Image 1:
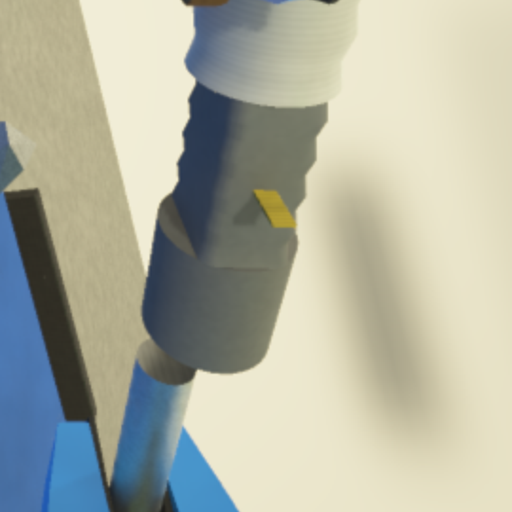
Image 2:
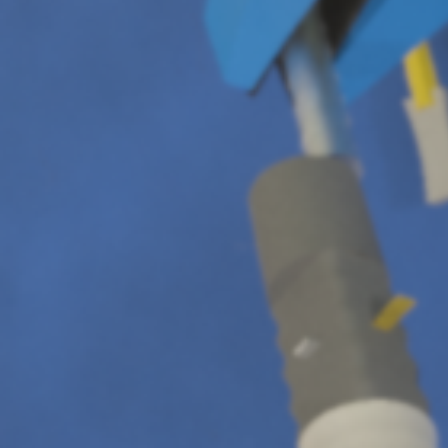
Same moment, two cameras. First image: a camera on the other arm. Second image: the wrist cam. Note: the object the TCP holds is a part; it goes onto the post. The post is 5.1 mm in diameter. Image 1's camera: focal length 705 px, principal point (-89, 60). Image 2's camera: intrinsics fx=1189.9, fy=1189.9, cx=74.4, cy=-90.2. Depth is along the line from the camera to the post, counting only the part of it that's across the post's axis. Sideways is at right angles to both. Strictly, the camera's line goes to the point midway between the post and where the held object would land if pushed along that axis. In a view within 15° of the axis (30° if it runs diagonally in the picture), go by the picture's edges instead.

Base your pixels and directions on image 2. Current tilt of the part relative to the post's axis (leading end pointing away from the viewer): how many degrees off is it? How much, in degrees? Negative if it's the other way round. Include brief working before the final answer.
If it were straight, the part would be seen about 46° from end-on
It's seen about 46° from end-on
Its rear end leans 46 - 46 = 0°
So: 0
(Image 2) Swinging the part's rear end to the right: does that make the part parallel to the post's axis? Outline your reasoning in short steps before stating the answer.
Leading end at (304, 194)
20 mm back along its center line: (350, 377)
If it were straight, that would be at (342, 377)
The difference has a component of 8.0 px to the right
At about 12.73 px/mm, that's 8.0 / 12.73 = 0.6 mm
Its rear end leans asin(0.6 / 20) = 2° that way, so its leading end points to the left
So: no
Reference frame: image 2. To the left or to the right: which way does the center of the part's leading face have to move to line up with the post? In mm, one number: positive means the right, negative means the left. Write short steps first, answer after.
Leading end at (304, 194), post at (335, 173)
Gap along the axis ≈ 2.9 mm
Pushed straight on, it lands at (299, 172)
Its miss has a component of 35.1 px to the left
Scale that way ≈ 10.57 px/mm
Offset = 35.1 / 10.57 = 3.3 mm
So: +3.3
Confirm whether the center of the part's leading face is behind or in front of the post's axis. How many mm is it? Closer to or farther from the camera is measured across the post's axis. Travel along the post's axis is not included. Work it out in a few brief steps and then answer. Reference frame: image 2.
Image 2: leading end at (304, 194), post at (335, 173)
Image 1: leading end at (203, 325), post at (166, 360)
Let g be the gap along the axis, d the offset away from image 2's camera, and s the offset to the right in image 2
s ≈ -3.3 mm
In image 2 it looks 1.3 mm out along the axis: 0.71 g + 0.7 d + 0.01 s = 1.3
In image 1 it looks 2.2 mm across the axis (right is positive): -0.91 d - 0.41 s = 2.2
Solving: g = 2.8 mm, d = -0.9 mm
So: 0.9 mm in front
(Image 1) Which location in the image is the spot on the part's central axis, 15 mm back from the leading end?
(233, 190)
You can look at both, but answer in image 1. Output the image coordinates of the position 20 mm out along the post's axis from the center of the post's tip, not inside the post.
(209, 176)
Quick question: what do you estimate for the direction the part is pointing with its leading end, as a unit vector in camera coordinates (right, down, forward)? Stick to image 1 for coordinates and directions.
[0.03, 0.89, 0.46]
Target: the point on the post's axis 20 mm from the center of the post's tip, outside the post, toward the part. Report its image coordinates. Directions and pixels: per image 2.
(378, 348)
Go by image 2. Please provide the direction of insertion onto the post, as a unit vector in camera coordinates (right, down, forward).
[0.01, -0.53, 0.85]
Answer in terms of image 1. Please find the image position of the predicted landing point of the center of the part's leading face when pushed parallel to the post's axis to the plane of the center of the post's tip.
(197, 348)
